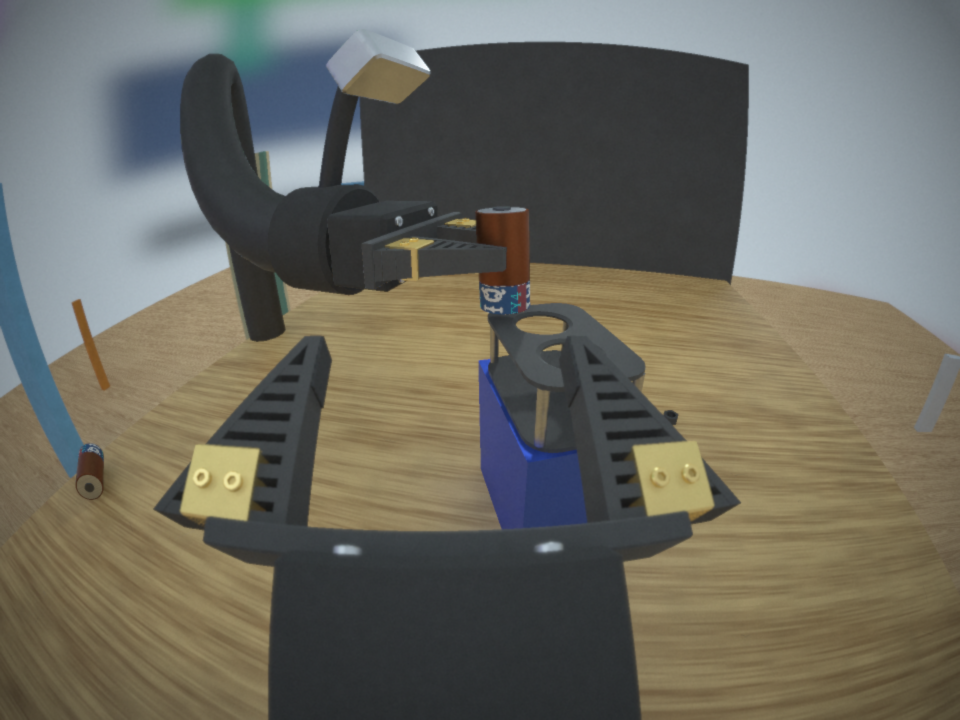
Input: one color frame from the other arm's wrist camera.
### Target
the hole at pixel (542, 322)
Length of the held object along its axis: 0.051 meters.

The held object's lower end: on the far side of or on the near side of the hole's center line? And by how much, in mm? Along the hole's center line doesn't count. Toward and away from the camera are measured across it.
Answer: Far side, 4.9 mm
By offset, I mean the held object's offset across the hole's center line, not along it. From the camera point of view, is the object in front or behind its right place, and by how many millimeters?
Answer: Behind, 4.9 mm
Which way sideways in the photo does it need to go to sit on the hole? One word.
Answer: right
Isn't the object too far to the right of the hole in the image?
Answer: No
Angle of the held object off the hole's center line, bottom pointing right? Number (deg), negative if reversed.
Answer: 2
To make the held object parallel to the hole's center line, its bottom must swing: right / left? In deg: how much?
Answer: Left, 2 degrees
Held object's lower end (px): [505, 306]
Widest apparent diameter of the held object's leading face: 50 px
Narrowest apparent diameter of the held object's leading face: 17 px
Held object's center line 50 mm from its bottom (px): [501, 209]
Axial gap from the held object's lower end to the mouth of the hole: 6.3 mm
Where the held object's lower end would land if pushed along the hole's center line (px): [505, 317]
